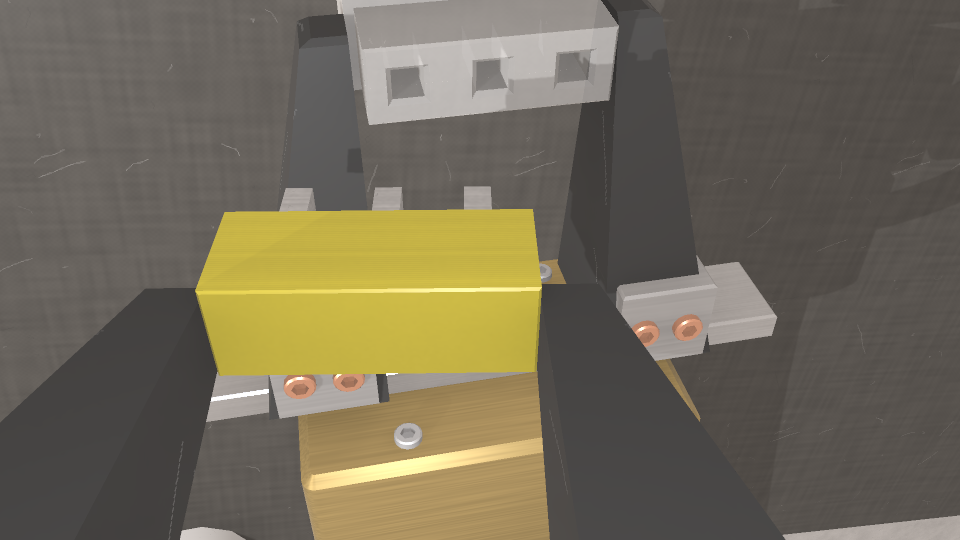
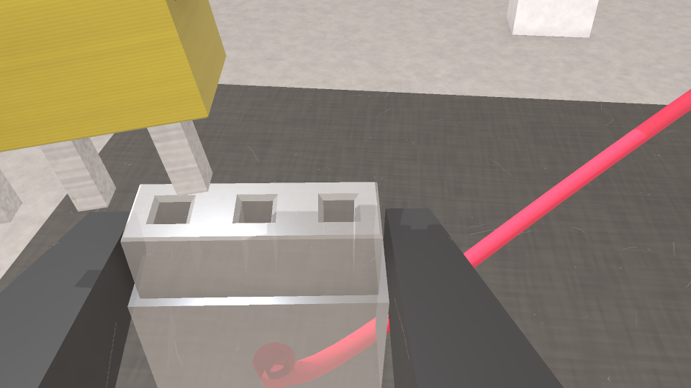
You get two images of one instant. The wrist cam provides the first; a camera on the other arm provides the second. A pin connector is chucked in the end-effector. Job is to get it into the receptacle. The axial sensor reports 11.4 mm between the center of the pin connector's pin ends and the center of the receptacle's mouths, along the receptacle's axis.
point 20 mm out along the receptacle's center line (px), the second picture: [241, 89]
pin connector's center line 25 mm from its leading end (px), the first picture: [374, 323]
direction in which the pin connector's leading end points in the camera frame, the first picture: [-0.02, -0.63, 0.77]
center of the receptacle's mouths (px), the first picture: [493, 77]
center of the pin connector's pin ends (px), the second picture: [97, 199]

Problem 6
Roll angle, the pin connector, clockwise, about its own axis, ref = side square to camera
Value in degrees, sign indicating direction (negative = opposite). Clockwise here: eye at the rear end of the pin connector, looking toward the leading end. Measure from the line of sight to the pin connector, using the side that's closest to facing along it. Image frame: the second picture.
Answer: 32

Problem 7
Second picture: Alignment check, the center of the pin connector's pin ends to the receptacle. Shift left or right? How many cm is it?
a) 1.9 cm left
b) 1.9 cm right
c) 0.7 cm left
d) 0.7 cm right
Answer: b

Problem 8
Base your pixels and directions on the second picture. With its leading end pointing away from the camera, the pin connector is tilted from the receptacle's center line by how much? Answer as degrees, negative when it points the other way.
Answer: -7

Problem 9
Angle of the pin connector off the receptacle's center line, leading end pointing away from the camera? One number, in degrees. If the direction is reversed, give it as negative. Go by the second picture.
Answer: -7

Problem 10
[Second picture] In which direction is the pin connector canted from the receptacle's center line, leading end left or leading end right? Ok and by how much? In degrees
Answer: right, 9°

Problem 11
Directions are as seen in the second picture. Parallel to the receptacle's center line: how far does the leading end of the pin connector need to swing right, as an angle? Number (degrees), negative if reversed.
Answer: -9
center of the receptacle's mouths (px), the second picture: [255, 208]
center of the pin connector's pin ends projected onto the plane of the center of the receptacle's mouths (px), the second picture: [120, 263]

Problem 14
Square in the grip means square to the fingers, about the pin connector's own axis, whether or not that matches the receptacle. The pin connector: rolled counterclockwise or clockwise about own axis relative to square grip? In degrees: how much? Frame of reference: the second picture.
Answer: 0°
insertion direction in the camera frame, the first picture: [-0.20, -0.67, 0.72]
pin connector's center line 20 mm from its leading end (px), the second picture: [10, 43]
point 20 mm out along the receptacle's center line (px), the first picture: [527, 159]
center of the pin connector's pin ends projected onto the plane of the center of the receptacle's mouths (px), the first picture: [379, 151]

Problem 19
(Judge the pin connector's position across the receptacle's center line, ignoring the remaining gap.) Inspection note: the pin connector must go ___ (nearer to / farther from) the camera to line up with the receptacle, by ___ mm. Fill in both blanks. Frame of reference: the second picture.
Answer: Farther from, 5 mm

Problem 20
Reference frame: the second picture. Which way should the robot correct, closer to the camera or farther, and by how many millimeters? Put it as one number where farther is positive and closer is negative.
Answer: +5 mm
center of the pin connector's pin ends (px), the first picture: [389, 198]

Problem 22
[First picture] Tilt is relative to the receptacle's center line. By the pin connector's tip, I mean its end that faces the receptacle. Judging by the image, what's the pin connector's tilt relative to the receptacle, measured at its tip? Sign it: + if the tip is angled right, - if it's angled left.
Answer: 9°

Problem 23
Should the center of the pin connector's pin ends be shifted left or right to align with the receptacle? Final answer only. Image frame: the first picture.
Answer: right
